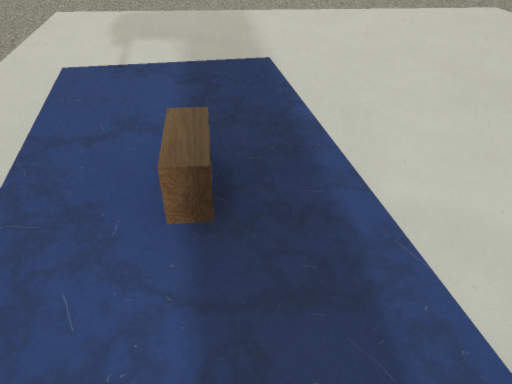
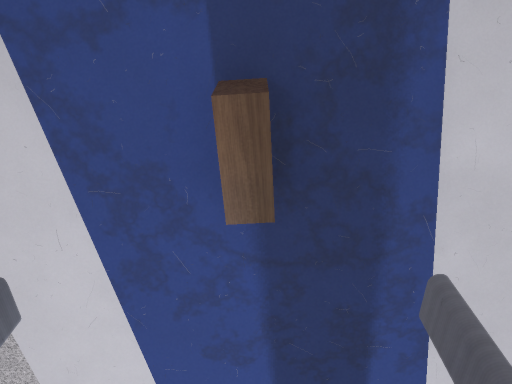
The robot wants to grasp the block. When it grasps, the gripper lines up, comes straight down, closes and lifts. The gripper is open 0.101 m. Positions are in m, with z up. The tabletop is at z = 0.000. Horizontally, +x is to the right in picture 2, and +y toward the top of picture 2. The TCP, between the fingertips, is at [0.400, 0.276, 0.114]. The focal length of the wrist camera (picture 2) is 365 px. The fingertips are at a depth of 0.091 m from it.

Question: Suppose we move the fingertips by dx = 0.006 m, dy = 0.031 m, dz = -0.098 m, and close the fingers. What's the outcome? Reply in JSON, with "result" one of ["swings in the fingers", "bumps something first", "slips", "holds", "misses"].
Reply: {"result": "holds"}

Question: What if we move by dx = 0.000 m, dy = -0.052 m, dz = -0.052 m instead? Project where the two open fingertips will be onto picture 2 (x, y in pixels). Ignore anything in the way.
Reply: [121, 302] and [349, 301]

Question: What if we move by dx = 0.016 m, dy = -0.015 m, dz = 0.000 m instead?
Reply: [92, 340] and [467, 339]

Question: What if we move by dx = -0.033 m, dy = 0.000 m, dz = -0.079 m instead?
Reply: [47, 171] and [274, 169]

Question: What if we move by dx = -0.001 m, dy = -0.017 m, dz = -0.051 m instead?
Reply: [103, 239] and [357, 237]
